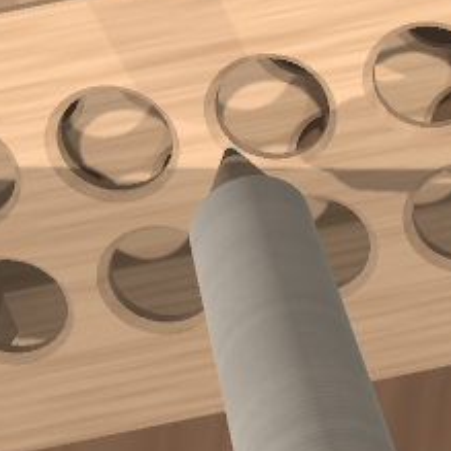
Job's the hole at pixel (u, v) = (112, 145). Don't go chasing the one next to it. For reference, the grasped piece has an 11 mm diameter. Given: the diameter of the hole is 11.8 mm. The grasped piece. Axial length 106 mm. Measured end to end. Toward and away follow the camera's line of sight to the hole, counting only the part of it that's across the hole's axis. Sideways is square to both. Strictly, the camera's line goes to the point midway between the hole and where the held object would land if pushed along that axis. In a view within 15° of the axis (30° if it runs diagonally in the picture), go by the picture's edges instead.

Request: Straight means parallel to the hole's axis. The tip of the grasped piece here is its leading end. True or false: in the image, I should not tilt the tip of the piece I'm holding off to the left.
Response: True
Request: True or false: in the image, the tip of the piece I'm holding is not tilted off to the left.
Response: False
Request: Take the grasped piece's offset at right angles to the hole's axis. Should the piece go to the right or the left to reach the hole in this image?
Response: The left
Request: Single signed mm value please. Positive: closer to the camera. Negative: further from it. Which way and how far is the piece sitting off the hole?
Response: 7.0
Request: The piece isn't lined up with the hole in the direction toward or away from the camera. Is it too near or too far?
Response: Too near
